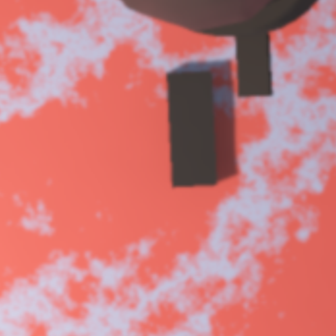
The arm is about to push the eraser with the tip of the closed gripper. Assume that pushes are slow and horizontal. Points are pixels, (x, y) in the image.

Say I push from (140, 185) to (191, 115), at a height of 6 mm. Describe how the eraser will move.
It slides along with almost no turn.
